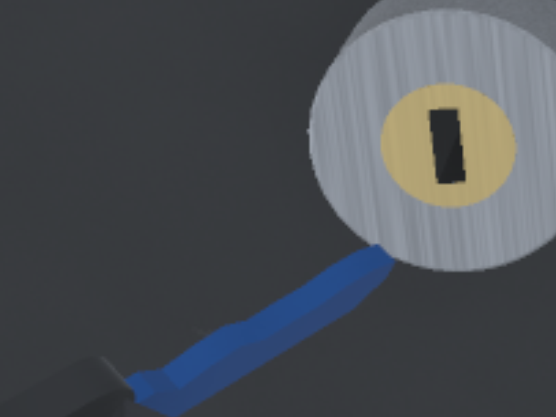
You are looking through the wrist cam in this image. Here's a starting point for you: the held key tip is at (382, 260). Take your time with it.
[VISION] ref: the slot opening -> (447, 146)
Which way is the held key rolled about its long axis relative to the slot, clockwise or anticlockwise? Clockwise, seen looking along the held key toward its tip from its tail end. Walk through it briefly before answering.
Across its tip, its midline runs from (373, 251) to (391, 269)
Matched to the slot, that would run from (372, 257) to (392, 262)
So it's rolled about 36° clockwise
Answer: Clockwise
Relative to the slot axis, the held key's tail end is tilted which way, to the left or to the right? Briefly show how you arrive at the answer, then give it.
Tip at (382, 260)
20 mm back along its center line: (206, 365)
If it were straight, that would be at (330, 376)
The difference has a component of 120.9 px to the left
At about 13.42 px/mm, that's 120.9 / 13.42 = 9.0 mm
Its tail end leans asin(9.0 / 20) = 27° that way, so its tip points to the right
Answer: Left
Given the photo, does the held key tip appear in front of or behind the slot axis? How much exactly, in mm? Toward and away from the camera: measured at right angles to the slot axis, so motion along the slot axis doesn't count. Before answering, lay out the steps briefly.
Tip at (382, 260), slot at (447, 146)
Gap along the axis ≈ 33.8 mm
Pushed straight in, it lands at (447, 114)
Its miss has a component of 29.3 px toward the viewer
Scale that way ≈ 9.4 px/mm
Offset = 29.3 / 9.4 = 3.1 mm
Answer: 3.1 mm in front
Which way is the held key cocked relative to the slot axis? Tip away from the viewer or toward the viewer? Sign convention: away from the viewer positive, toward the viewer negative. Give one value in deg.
-18
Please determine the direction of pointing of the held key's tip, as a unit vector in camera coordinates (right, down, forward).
[0.79, -0.41, 0.46]
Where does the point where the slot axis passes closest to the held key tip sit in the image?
(382, 296)
